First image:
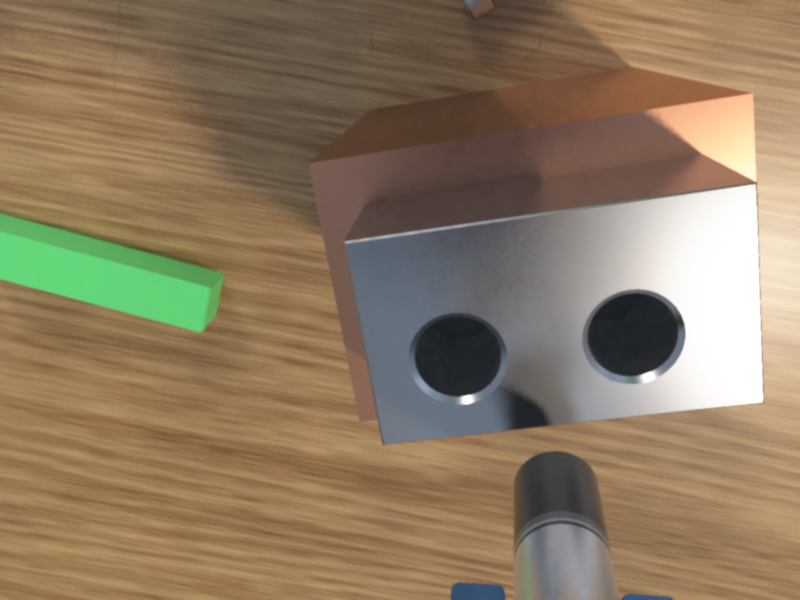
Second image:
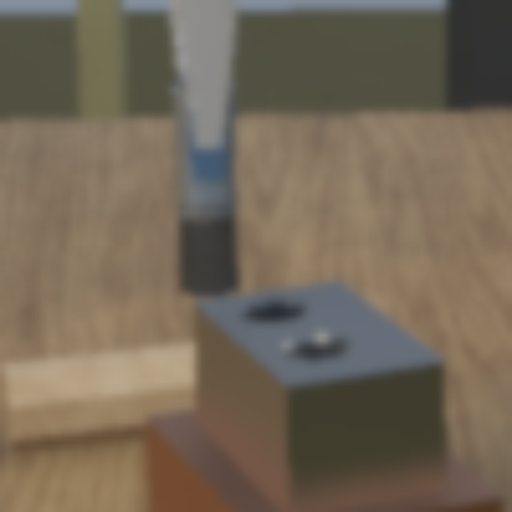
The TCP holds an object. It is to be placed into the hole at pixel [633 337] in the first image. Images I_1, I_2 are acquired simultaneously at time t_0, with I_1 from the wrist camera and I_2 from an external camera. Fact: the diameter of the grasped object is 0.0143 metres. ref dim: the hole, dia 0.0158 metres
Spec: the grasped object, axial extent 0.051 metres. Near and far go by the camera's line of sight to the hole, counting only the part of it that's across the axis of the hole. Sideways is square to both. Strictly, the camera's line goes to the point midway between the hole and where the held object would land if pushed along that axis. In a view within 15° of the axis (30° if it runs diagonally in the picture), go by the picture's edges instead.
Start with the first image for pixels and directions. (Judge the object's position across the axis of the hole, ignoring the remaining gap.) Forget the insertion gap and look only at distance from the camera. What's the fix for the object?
Move it toward the camera.
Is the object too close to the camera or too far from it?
Too far
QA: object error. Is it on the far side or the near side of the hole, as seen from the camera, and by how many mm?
Far side, 16.7 mm
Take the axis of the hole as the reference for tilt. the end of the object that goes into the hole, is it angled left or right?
right
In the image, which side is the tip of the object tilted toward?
Right
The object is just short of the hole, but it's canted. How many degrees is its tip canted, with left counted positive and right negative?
-3°
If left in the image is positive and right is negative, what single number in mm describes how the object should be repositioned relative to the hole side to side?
-21.0 mm
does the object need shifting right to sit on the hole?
yes
